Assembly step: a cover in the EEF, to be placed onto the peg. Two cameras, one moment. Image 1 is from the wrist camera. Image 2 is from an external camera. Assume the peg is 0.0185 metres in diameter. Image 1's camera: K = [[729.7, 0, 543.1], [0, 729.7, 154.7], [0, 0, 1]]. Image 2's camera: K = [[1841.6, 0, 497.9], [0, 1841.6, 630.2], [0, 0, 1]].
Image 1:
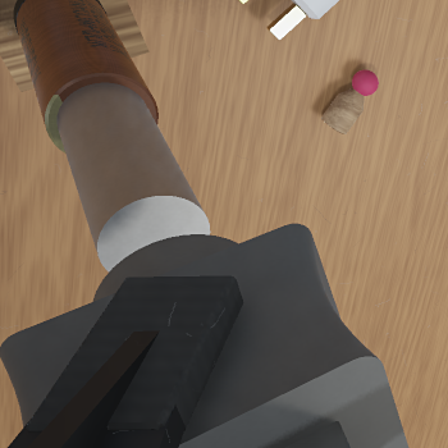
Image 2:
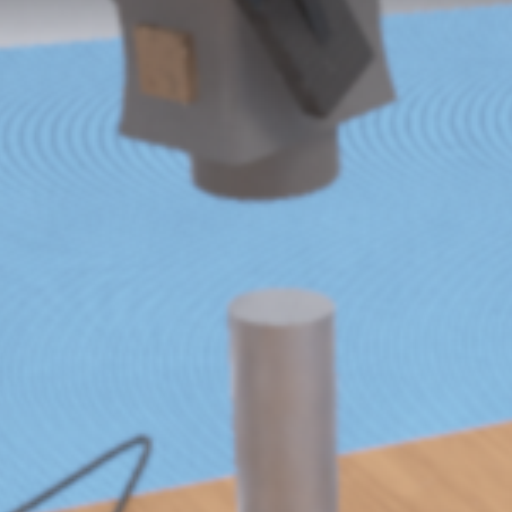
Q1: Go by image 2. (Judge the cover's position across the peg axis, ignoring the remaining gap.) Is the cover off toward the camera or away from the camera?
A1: away from the camera

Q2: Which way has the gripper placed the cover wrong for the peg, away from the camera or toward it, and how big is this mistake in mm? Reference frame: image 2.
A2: Away from the camera, 2.1 mm.

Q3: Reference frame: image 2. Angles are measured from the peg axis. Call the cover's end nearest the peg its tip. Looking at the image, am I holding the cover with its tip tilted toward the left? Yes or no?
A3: No

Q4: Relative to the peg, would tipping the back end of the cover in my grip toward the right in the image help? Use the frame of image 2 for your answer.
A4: Yes

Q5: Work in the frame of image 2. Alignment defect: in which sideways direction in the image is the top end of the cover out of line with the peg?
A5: Left

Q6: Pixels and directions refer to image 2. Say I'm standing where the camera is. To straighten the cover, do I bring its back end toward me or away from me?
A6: Away

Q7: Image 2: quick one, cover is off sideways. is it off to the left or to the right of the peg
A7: to the left

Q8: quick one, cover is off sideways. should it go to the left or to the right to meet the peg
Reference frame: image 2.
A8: to the right

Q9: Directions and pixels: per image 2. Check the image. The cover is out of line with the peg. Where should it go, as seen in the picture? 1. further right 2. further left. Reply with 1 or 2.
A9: 1
